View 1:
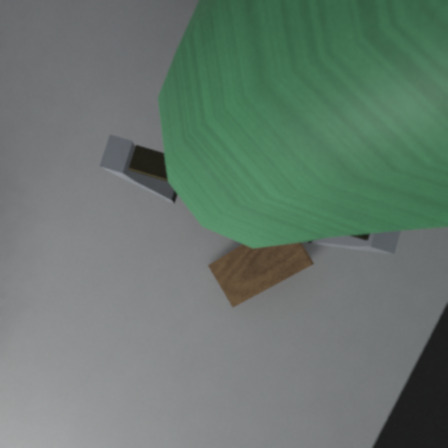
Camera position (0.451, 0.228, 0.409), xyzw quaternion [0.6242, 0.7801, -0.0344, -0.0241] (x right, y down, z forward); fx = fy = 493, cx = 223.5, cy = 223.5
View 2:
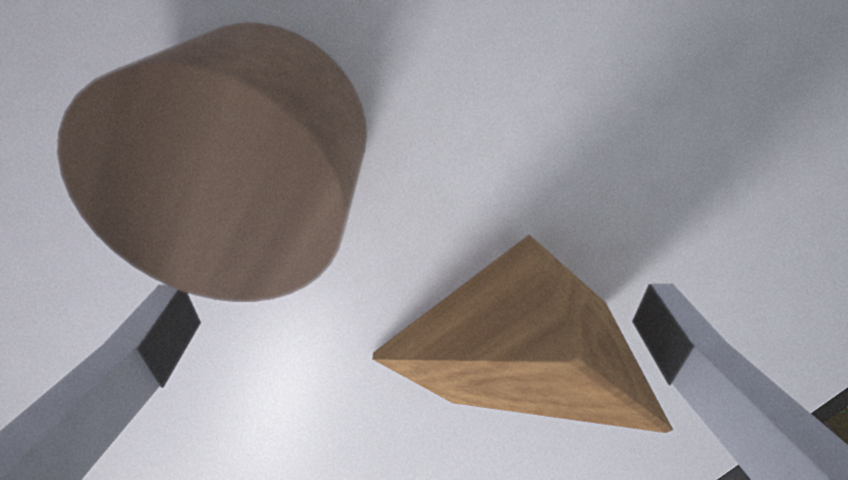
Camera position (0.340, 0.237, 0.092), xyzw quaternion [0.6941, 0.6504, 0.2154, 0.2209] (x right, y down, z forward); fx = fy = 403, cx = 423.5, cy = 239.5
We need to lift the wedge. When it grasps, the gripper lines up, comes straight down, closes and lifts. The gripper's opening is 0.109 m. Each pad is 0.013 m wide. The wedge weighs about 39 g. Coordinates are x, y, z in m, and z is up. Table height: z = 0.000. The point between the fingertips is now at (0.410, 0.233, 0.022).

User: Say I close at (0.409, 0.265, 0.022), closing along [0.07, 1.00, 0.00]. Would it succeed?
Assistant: No.
